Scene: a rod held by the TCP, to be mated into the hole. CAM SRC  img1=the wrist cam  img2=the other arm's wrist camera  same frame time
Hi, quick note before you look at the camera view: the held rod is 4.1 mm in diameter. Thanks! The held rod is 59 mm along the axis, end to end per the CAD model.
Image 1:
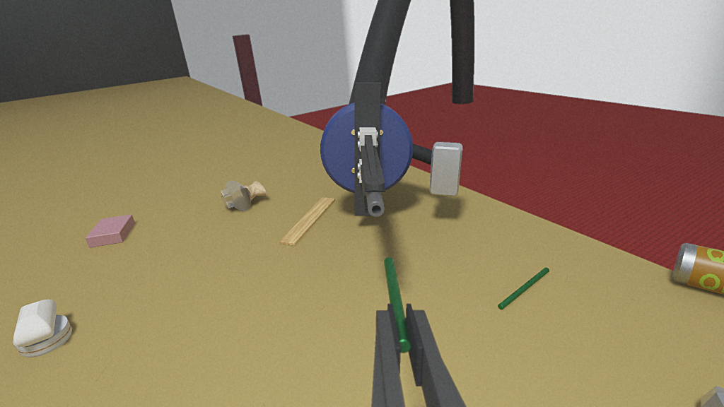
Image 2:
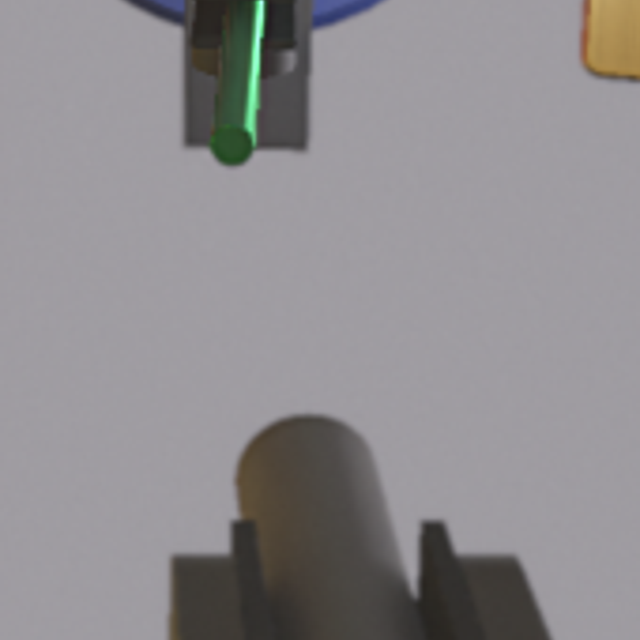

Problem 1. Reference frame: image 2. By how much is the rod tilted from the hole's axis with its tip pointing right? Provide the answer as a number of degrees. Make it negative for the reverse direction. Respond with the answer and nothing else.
-5

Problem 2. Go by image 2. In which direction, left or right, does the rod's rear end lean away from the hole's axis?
Right

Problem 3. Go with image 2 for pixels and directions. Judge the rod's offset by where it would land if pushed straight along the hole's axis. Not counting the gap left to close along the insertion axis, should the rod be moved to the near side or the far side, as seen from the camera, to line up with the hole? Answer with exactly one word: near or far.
far

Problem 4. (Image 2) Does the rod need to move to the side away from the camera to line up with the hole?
Yes
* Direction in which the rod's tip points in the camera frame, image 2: [-0.09, 0.24, -0.97]
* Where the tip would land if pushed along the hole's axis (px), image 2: [293, 451]
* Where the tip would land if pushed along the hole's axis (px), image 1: [379, 211]
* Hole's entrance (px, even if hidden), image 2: [305, 476]
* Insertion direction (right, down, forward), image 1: [-0.03, -0.34, 0.94]
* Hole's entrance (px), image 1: [376, 209]
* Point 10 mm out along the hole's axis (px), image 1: [377, 216]
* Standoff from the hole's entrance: 5.80 cm
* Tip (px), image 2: [232, 146]
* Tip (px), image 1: [388, 261]

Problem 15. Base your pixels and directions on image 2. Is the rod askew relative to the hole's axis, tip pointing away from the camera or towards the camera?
Towards
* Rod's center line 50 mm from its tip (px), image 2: [244, 8]
